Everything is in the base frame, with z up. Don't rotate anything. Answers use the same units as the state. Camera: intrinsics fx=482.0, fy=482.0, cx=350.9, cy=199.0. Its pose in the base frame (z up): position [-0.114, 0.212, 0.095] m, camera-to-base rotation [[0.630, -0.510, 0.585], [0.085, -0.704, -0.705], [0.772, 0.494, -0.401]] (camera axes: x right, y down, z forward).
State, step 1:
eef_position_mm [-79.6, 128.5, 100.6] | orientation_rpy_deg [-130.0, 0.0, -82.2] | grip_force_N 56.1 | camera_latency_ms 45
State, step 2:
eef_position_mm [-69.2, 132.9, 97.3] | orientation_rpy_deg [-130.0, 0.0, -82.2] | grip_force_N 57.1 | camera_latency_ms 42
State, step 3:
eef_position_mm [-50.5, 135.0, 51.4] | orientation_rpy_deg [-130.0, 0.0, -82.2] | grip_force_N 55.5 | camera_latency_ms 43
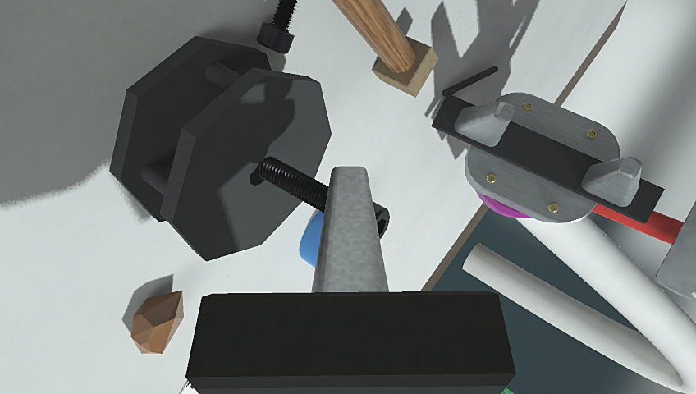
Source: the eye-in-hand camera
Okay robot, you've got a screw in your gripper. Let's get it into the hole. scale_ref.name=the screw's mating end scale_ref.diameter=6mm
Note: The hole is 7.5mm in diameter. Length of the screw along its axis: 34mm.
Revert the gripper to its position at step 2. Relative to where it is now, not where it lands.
[-18.7, -2.1, 45.9]
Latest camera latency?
43 ms
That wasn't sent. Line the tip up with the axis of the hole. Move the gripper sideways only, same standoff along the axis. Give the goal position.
[-49.6, 130.4, 51.4]
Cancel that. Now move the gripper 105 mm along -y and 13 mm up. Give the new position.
[-50.5, 30.0, 64.4]
